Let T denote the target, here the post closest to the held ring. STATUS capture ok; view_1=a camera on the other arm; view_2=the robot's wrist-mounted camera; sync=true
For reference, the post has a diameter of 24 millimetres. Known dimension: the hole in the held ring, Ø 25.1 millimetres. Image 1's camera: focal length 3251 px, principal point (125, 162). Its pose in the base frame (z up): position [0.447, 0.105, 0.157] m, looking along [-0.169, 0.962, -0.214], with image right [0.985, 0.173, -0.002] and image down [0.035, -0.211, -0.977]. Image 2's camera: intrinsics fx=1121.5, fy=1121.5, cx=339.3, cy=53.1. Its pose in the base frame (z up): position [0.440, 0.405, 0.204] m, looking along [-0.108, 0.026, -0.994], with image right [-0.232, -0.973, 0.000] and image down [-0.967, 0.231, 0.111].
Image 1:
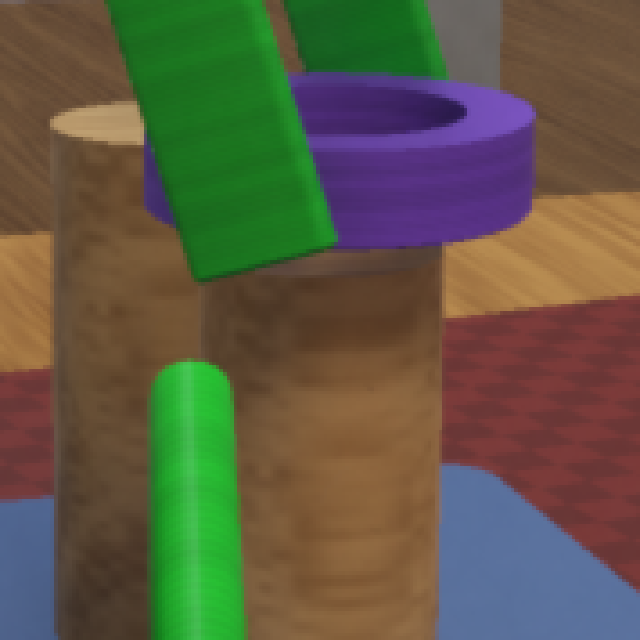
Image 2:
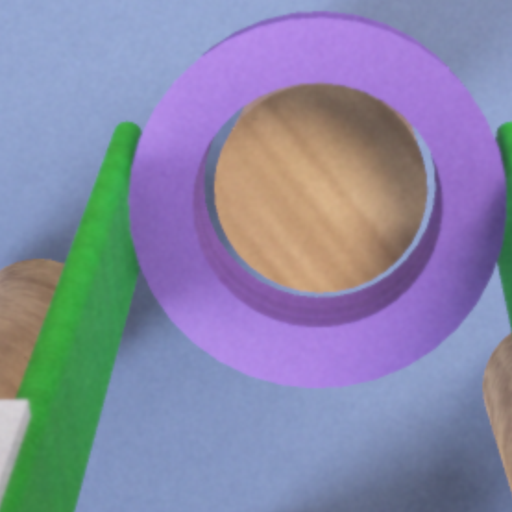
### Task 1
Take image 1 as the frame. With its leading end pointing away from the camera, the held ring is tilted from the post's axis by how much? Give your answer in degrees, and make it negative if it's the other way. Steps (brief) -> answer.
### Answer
Leading end at (337, 204)
10 mm back along its center line: (338, 103)
If it were straight, that would be at (338, 103)
The difference has a component of 0.0 px nearer to the camera
At about 2.03 px/mm, that's 0.0 / 2.03 = 0.0 mm
Its back end leans asin(0.0 / 10) = 0° that way
=> 0
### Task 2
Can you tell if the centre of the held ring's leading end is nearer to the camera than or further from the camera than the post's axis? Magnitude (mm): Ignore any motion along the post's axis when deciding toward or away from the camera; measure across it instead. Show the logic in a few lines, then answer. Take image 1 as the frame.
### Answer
Image 1: leading end at (337, 204), post at (321, 247)
Image 2: leading end at (319, 185), post at (321, 189)
Let g be the gap along the axis, d the offset away from image 1's camera, and s the offset to the right in image 1
s ≈ 1.4 mm
In image 1 it looks 4.1 mm out along the axis: 0.97 g + 0.24 d = 4.1
In image 2 it looks -0.2 mm across the axis (right is positive): -0.91 d - 0.4 s = -0.2
Solving: g = 4.3 mm, d = -0.4 mm
=> nearer, 0.4 mm
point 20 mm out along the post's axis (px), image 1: (324, 45)
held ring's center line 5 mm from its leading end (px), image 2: (318, 196)
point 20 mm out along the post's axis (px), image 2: (317, 238)
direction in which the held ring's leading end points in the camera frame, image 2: [0.00, -0.11, 0.99]
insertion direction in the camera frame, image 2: [0.00, -0.11, 0.99]
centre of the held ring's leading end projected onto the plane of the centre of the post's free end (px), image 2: (320, 176)
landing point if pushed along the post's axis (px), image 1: (336, 248)
